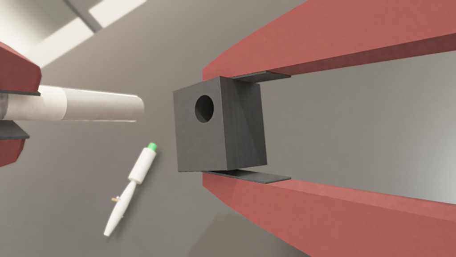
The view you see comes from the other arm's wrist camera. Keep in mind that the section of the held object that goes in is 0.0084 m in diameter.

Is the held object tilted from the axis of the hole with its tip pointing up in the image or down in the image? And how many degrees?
Up, 0.3°
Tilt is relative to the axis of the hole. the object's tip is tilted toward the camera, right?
no
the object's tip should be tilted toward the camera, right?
yes
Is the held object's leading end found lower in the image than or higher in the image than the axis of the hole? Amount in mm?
Lower, 2 mm
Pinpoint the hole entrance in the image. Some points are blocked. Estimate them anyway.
[204, 108]
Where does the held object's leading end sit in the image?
[136, 108]
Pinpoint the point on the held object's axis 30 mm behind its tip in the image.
[38, 103]
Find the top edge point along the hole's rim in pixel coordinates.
[205, 94]
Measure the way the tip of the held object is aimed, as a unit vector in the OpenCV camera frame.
[0.55, -0.01, 0.83]
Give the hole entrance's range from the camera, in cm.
11.8 cm
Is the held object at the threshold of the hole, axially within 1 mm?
No
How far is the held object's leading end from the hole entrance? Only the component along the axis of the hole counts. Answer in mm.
28 mm
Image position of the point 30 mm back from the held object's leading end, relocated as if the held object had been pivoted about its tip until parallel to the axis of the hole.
[31, 101]
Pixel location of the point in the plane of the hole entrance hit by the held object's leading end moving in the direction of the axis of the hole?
[198, 112]
